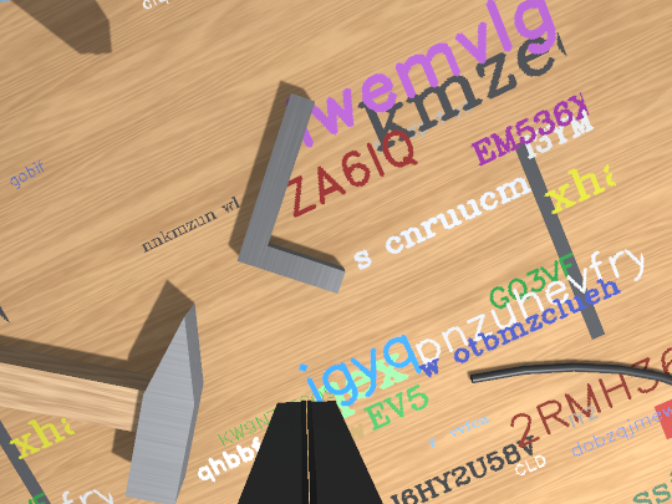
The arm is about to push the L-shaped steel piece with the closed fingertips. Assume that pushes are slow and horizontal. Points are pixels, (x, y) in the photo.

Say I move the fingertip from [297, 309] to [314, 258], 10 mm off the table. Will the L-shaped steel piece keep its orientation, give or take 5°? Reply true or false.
false
